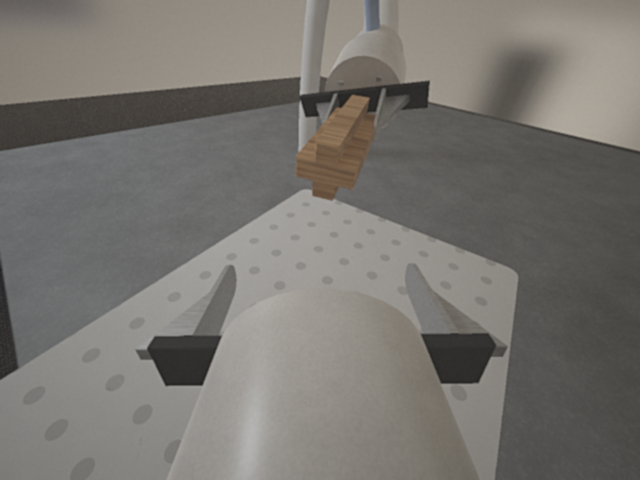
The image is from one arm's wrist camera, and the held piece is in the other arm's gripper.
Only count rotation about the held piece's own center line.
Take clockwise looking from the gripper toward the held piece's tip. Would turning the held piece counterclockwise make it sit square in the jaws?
No
